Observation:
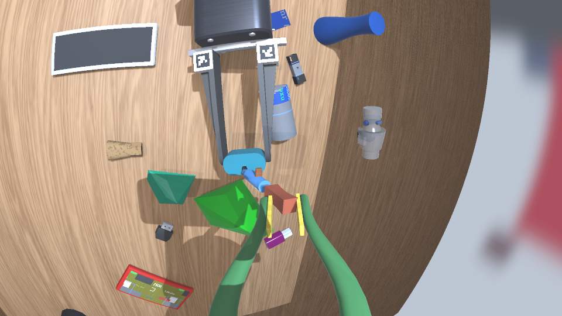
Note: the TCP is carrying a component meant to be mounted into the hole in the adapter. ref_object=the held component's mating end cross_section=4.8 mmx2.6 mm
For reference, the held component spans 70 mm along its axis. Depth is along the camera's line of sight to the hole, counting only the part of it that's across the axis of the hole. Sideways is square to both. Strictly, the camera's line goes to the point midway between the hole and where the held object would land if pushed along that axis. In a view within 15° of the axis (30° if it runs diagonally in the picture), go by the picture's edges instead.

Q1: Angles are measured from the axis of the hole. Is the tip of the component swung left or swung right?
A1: It's swung left.

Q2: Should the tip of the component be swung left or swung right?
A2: It should be swung right.

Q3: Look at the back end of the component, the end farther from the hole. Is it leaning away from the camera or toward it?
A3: Toward it
